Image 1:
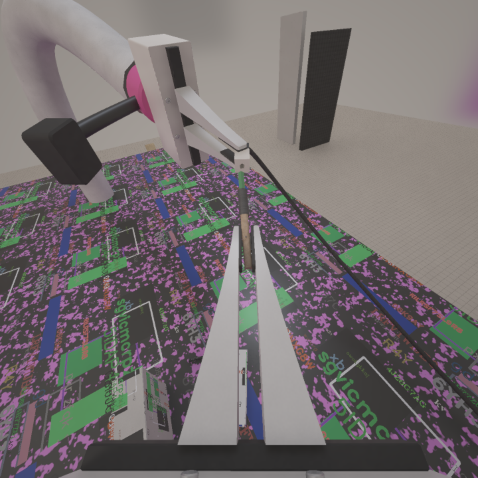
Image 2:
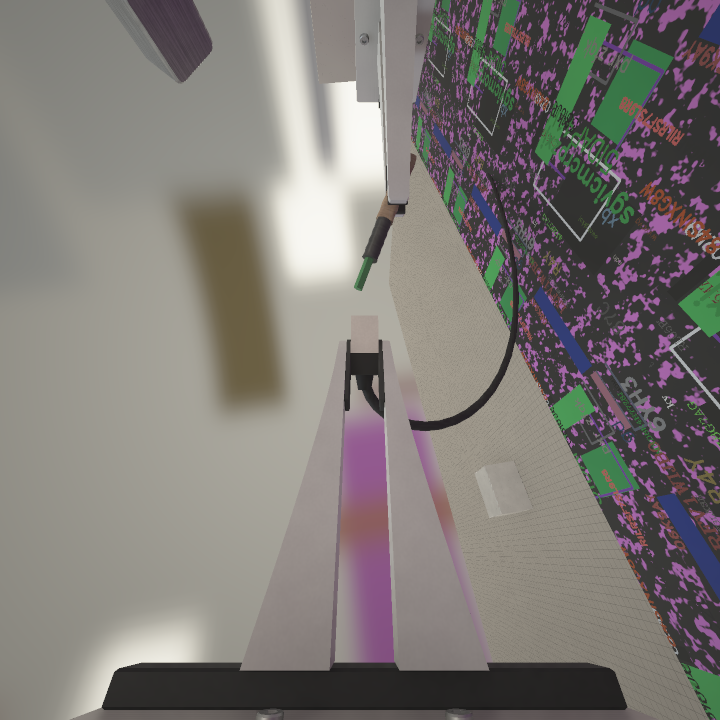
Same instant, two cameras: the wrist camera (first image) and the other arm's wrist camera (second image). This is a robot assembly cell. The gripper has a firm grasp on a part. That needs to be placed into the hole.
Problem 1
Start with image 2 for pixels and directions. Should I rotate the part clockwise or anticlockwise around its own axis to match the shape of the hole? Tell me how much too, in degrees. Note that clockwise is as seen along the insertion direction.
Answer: Can't tell exactly from this view: somewhere between 39° clockwise and 5° anticlockwise. I'd look again from closer, or from another side.

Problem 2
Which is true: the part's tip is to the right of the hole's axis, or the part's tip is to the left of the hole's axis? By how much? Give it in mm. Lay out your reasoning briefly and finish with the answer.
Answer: Leading end at x=358, y=289, hole at x=364, y=318
Gap along the axis ≈ 12.2 mm
Pushed straight in, it lands at x=358, y=317
Its miss has a component of 6.4 px to the left
Scale that way ≈ 2.38 px/mm
Offset = 6.4 / 2.38 = 2.7 mm
Final answer: Left, 2.7 mm

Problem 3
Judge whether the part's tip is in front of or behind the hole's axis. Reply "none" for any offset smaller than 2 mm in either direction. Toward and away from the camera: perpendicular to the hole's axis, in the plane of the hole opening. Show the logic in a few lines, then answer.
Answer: Image 2: leading end at x=358, y=289, hole at x=364, y=318
Image 1: leading end at x=240, y=172, hole at x=242, y=166
Let g be the gap along the axis, d the offset away from image 2's camera, and s the offset to the right in image 2
s ≈ -2.7 mm
In image 2 it looks 12.2 mm out along the axis: 0.98 g - 0.19 d = 12.2
In image 1 it looks -0.9 mm across the axis (right is positive): 1.0 d + 0.03 s = -0.9
Solving: g = 12.3 mm, d = -0.8 mm
Final answer: none

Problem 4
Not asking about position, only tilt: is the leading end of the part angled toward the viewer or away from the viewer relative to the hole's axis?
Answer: Toward

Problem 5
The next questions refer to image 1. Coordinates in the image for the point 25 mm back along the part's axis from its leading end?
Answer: x=243, y=205

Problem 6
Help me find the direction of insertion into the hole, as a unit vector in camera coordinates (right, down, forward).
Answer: [0.00, -0.77, 0.63]

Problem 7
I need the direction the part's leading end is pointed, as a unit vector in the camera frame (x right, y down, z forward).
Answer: [-0.07, -0.94, 0.33]

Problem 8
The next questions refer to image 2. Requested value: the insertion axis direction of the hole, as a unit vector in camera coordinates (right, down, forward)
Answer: [0.00, 1.00, -0.07]

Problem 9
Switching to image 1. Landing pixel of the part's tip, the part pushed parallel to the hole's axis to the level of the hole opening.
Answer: x=240, y=162
